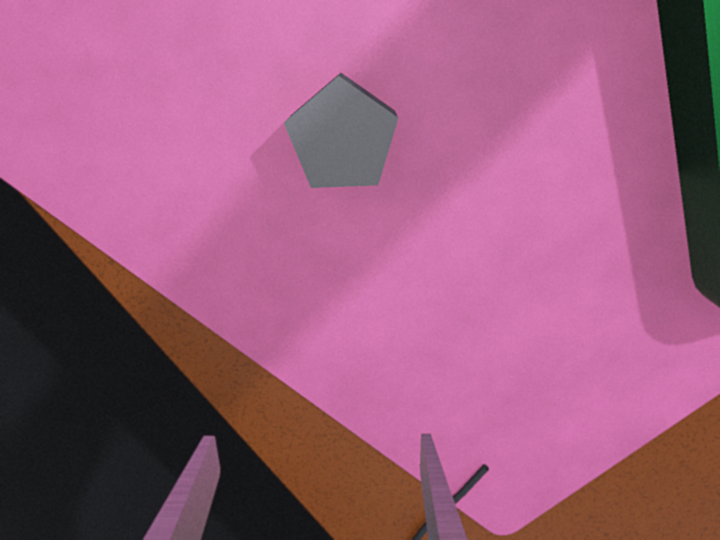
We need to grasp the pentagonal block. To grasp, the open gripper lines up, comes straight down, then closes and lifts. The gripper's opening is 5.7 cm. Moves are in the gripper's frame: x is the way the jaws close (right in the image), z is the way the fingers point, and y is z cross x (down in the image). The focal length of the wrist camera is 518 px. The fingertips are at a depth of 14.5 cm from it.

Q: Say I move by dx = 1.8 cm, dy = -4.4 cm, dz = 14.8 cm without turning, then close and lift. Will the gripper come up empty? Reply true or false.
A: true

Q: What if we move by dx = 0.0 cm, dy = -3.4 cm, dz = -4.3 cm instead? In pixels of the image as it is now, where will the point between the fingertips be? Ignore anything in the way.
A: [291, 480]

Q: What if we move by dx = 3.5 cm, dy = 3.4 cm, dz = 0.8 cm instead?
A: [433, 515]
